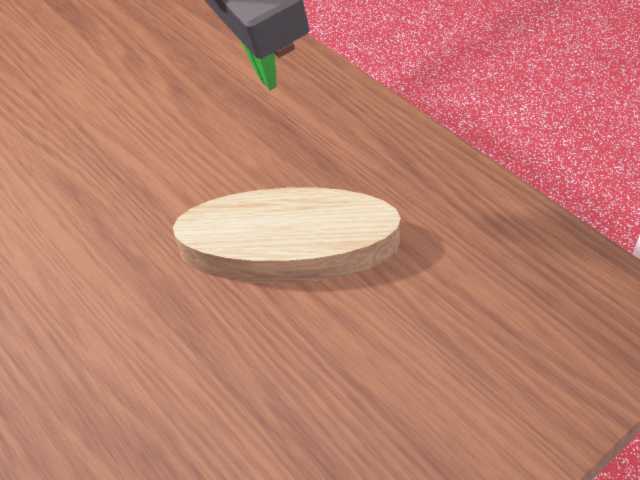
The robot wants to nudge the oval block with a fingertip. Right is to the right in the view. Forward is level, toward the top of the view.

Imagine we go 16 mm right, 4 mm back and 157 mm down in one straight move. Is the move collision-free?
No
